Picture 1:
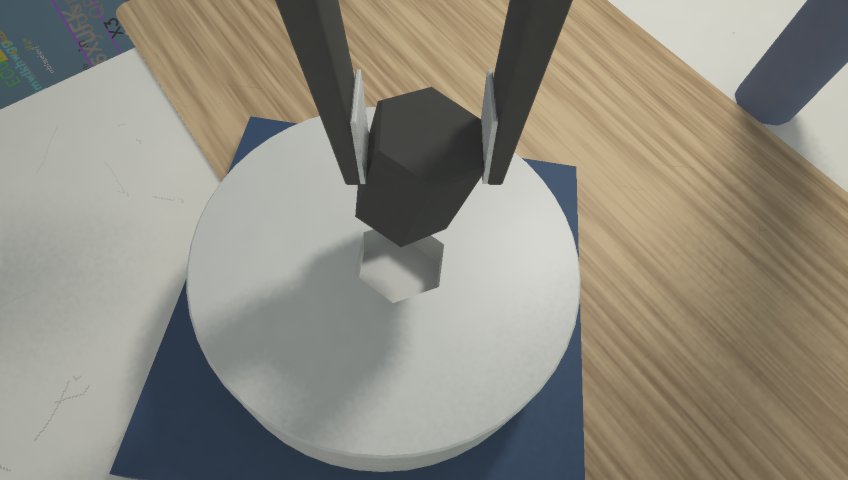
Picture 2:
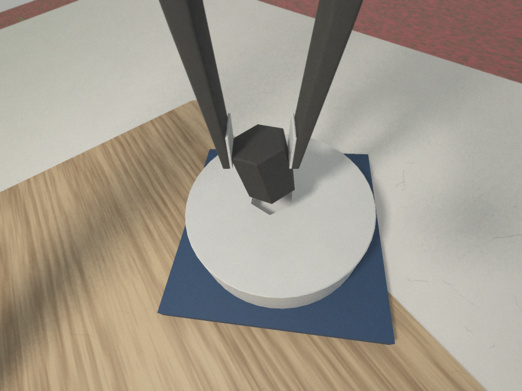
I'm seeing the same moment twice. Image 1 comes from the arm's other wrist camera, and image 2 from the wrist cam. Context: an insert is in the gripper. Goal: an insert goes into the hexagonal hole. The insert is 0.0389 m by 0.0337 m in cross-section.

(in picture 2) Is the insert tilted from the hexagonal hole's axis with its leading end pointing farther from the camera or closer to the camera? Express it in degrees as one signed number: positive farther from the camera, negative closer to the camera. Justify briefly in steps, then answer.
Leading end at (271,184)
30 mm back along its center line: (261,155)
If it were straight, that would be at (269,156)
The difference has a component of 2.6 px farther from the camera
At about 1.13 px/mm, that's 2.6 / 1.13 = 2.3 mm
Its top leans asin(2.3 / 30) = 4° that way, so its leading end points closer to the camera
Final answer: -4
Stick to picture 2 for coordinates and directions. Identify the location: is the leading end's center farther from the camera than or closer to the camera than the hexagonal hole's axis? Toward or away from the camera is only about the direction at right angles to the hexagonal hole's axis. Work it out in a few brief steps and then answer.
Picture 2: leading end at (271,184), hexagonal hole at (272,195)
Picture 1: leading end at (401,201), hexagonal hole at (400,258)
Let g be the gap along the axis, d the offset away from picture 2's camera, and s the offset to the right in picture 2
s ≈ 0.6 mm
In picture 2 it looks 8.4 mm out along the axis: 0.56 g + 0.83 d = 8.4
In picture 1 it looks 21.3 mm out along the axis: 0.46 g - 0.88 d - 0.1 s = 21.3
Solving: g = 28.7 mm, d = -9.3 mm
Final answer: closer
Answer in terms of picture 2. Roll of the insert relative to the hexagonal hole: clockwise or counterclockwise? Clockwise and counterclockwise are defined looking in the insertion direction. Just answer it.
counterclockwise
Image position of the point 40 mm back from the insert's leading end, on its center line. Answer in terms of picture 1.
(430,137)
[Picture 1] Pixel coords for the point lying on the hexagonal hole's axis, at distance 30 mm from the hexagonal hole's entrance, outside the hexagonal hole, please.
(404,220)
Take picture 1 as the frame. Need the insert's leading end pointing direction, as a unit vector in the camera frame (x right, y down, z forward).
[-0.25, 0.42, 0.87]
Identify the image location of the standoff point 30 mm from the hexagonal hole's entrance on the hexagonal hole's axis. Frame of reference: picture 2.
(270,173)
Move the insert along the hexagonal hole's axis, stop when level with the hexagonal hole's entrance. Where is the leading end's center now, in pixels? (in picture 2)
(273,204)
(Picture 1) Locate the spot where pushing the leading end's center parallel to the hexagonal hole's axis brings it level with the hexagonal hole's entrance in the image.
(398,239)
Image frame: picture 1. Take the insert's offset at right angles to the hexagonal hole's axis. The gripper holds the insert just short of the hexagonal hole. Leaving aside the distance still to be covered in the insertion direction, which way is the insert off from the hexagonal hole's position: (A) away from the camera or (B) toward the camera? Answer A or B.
A
